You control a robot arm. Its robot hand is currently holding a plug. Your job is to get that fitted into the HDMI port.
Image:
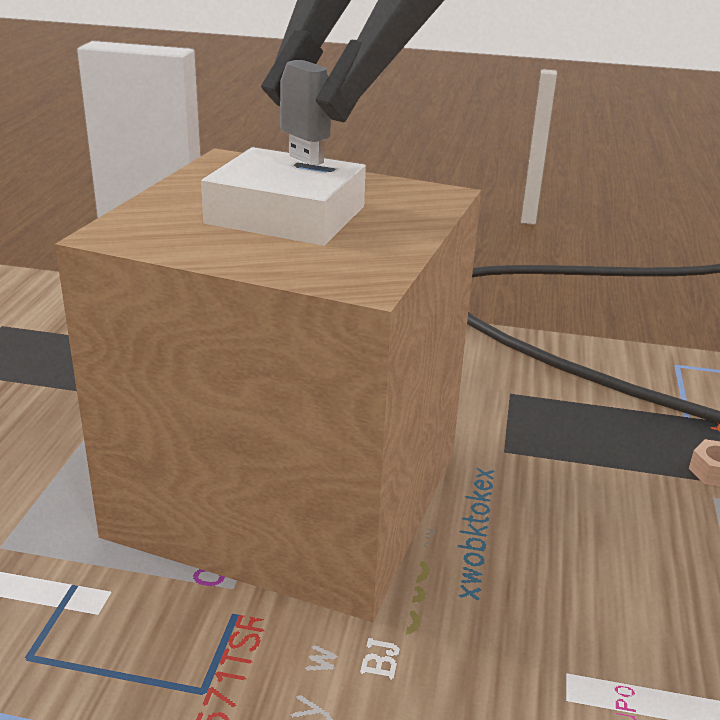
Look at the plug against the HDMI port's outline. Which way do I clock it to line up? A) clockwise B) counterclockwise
B
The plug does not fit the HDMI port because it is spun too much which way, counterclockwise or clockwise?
clockwise
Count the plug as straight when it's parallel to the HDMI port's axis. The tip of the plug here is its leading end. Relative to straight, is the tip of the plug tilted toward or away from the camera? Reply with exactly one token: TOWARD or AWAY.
AWAY
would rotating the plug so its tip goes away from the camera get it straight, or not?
no
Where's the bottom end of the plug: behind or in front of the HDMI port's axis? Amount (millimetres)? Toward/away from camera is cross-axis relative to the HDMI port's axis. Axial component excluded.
in front, 0.5 mm
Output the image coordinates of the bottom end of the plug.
[304, 159]
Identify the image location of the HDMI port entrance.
[313, 167]
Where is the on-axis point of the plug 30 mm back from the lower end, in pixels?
[306, 69]
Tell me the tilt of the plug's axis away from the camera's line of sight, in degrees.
68.5°
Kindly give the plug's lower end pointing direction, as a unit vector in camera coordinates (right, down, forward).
[-0.05, 0.83, 0.55]
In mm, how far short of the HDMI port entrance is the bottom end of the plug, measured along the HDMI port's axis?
3.3 mm
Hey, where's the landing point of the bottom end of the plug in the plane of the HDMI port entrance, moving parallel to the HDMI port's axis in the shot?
[304, 168]
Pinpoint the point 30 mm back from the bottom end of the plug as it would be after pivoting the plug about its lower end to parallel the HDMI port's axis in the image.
[304, 68]
